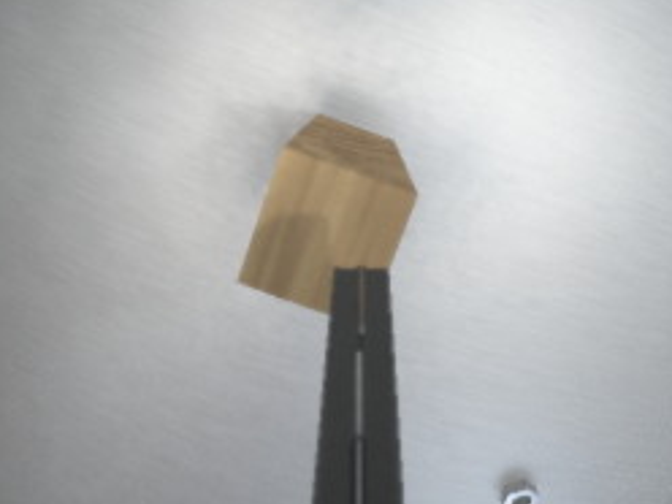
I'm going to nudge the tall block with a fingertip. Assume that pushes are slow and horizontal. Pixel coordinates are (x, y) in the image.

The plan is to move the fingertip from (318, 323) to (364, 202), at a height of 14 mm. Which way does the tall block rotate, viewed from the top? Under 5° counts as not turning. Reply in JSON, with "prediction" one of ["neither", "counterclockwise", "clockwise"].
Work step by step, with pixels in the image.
In the image, it goes mostly up.
The center of mass is at (335, 194). Projected to the push's height, it's at (340, 173).
The push's line passes right of the center of mass.
Pushing up, right of the center of mass, turns it counterclockwise.
Answer: {"prediction": "counterclockwise"}
